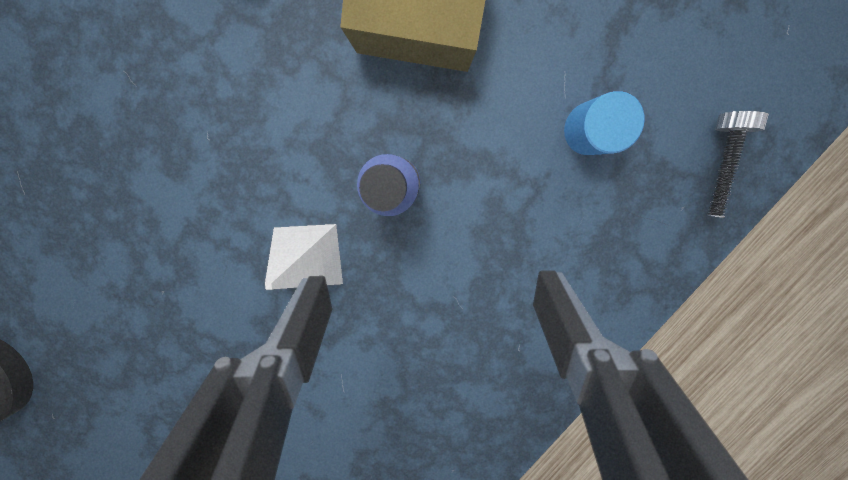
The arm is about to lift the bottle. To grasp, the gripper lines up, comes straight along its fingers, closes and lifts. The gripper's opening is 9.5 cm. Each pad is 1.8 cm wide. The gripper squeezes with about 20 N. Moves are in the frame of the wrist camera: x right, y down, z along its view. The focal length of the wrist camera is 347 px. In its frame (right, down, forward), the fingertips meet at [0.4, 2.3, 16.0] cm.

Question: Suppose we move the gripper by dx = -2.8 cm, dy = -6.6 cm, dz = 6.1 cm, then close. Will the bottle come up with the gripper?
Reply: Yes

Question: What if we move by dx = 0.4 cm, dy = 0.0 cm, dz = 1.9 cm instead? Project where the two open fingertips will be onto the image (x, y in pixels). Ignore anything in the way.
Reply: [347, 286] and [531, 282]

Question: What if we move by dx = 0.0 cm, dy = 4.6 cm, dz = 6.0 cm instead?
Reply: [355, 351] and [504, 348]
